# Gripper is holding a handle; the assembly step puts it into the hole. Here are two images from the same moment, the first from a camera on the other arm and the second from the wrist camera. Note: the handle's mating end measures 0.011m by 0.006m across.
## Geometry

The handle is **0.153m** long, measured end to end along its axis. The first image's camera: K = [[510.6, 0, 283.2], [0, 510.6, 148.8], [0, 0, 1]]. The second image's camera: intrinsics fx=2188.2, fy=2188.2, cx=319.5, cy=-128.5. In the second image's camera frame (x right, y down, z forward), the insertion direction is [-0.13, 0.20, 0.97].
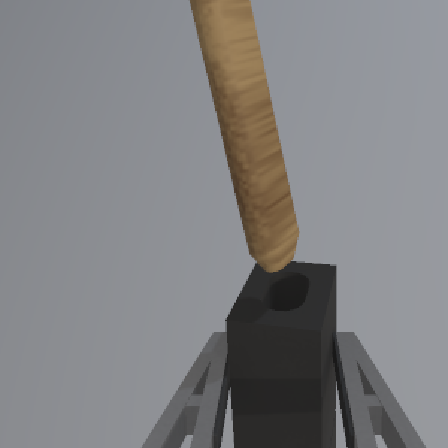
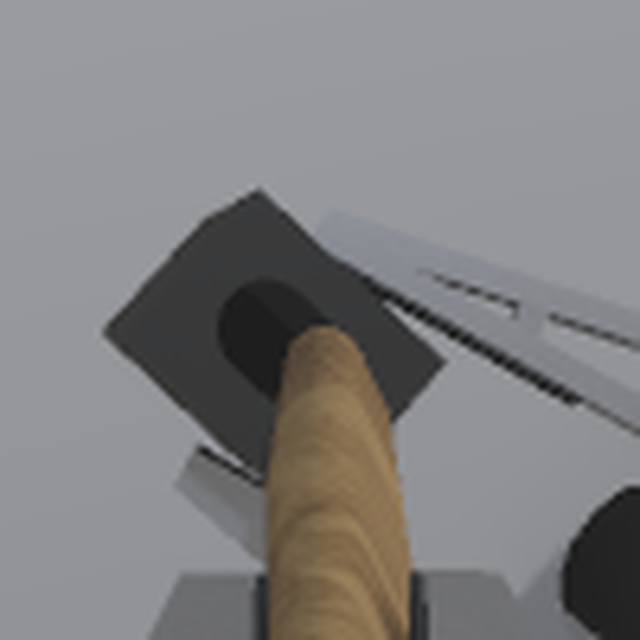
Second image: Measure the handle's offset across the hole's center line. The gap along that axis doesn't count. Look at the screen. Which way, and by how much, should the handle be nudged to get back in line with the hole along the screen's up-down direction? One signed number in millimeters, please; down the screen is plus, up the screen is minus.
-2.9 mm
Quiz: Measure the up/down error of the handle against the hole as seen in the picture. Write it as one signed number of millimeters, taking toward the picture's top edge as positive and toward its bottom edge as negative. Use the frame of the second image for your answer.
-2.9 mm
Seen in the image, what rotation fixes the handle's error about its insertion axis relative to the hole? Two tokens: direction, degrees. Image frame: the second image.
anticlockwise 21
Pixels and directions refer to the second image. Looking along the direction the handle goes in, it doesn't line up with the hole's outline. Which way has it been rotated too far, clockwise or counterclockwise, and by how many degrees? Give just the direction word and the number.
clockwise 21
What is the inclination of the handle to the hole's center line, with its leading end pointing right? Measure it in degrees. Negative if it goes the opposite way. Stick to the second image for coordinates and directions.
8
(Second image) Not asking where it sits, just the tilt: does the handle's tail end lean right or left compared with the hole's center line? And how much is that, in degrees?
8 deg left
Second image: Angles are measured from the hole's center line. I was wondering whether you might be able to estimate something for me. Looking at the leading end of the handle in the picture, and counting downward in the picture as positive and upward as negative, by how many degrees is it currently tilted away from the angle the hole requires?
-7°
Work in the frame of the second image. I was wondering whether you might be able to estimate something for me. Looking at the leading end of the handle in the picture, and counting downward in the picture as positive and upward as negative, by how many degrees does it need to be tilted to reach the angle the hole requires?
+7°
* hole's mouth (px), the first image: (286, 290)
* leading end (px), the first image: (279, 262)
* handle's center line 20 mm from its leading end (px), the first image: (255, 155)
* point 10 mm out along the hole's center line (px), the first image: (284, 242)
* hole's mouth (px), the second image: (288, 349)
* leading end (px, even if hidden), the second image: (337, 387)
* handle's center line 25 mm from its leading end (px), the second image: (338, 444)
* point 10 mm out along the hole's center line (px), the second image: (303, 350)
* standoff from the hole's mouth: 8.1 mm
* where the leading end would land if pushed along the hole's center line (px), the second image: (324, 384)
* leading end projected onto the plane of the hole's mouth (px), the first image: (280, 302)
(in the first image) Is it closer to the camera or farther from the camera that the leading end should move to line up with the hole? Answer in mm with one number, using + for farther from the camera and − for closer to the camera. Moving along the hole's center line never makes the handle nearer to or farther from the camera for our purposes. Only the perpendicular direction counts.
4.1
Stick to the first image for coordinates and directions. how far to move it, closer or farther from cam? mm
farther, 4.1 mm
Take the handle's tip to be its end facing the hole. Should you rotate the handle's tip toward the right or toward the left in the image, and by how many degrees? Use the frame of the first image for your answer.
Toward the left, 10°
